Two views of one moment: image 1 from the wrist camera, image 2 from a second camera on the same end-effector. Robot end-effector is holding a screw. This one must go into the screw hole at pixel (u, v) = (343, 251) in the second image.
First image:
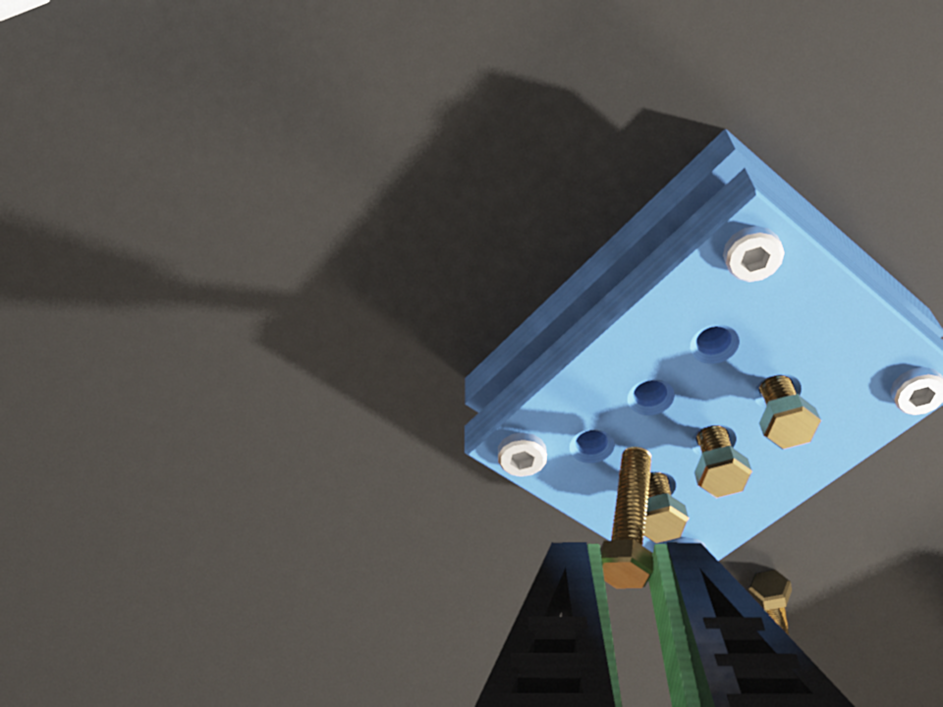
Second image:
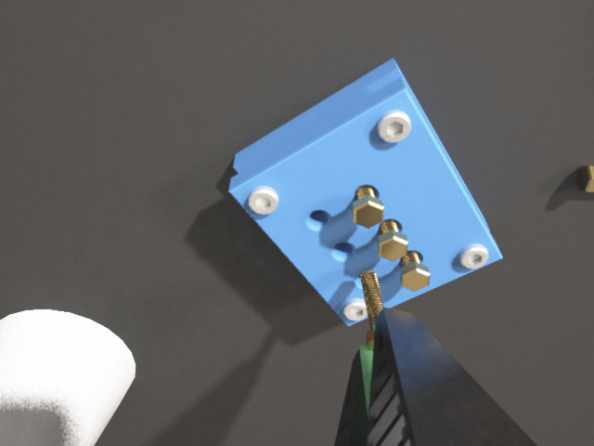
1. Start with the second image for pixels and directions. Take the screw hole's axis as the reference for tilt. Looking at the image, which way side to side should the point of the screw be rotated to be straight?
Right

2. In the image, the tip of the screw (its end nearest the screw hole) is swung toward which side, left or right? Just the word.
left

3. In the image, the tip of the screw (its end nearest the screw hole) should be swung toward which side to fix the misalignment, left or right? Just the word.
right

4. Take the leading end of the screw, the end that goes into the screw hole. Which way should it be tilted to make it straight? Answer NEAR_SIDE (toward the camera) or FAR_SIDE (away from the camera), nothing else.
FAR_SIDE

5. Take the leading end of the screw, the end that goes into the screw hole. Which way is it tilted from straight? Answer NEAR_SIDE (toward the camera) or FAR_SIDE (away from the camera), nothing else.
NEAR_SIDE

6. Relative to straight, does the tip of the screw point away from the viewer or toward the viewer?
toward

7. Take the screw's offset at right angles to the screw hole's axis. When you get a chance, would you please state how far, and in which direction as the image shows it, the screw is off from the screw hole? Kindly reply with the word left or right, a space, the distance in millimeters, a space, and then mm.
right 4.9 mm

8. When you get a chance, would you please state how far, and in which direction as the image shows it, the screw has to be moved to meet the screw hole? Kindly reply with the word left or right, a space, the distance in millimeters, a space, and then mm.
left 4.9 mm

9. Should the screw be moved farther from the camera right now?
No
